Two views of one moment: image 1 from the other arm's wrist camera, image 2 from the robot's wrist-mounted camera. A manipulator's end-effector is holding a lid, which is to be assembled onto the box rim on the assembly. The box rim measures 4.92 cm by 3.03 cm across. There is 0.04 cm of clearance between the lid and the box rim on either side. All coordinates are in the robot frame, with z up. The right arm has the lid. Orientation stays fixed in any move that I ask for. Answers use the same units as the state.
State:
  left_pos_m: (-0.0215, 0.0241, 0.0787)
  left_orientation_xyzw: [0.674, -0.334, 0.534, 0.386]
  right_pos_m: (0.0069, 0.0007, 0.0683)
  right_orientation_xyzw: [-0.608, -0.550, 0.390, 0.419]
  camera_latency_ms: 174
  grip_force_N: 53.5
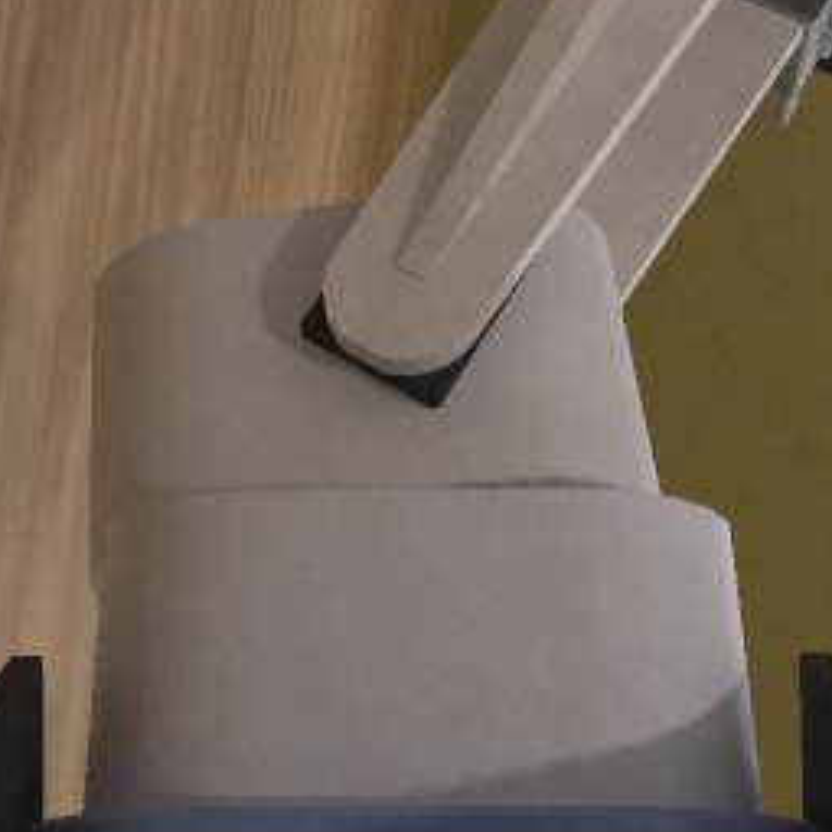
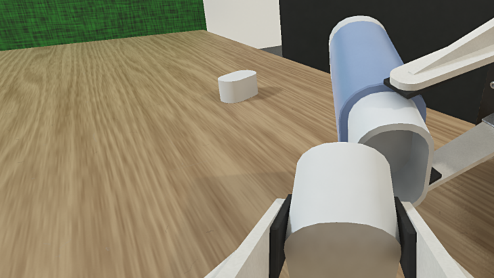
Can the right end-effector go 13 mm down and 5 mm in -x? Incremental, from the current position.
(-0.0050, 0.0000, -0.0130)
